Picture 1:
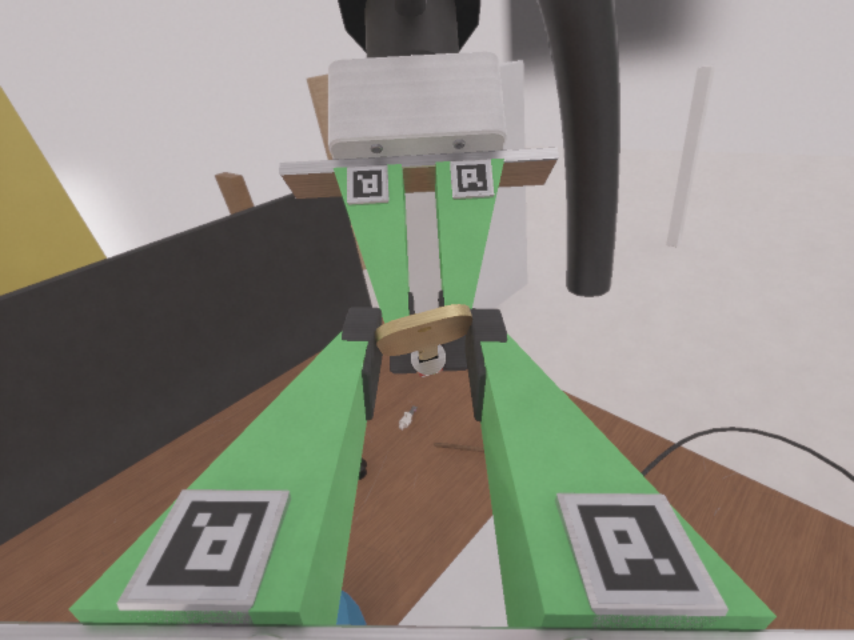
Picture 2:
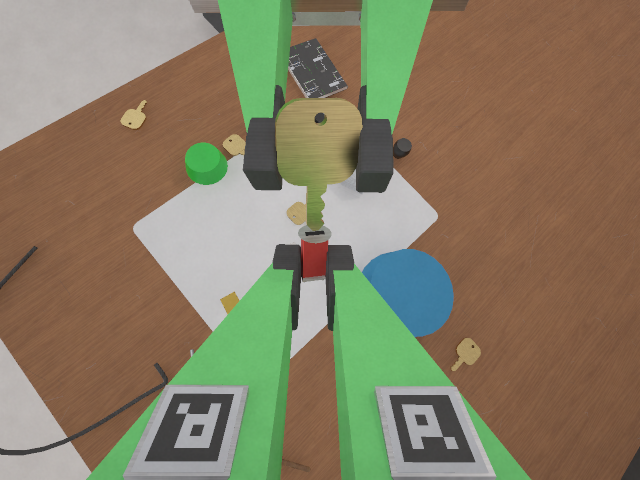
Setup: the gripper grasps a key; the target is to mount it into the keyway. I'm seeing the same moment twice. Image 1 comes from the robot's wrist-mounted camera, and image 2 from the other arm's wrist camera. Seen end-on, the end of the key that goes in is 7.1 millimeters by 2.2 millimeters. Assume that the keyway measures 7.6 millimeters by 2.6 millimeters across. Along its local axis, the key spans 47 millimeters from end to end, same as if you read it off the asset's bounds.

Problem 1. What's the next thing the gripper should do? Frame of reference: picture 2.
It's lined up and straight, so guide it straight in.
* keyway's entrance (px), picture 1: (428, 357)
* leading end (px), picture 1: (427, 356)
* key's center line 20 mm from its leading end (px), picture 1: (426, 343)
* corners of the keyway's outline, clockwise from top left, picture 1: (417, 356), (437, 351), (439, 358), (419, 363)
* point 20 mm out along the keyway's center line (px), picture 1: (426, 344)
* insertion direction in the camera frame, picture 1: [0.05, 0.31, 0.95]
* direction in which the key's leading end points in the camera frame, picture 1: [0.04, 0.31, 0.95]
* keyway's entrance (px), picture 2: (314, 233)
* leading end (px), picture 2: (315, 229)
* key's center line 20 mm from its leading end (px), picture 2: (317, 181)
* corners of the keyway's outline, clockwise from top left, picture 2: (304, 232), (323, 230), (325, 234), (305, 236)
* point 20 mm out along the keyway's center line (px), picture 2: (316, 186)
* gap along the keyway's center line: 2.0 mm
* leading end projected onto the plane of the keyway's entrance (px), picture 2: (314, 233)
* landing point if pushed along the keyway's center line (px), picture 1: (428, 357)
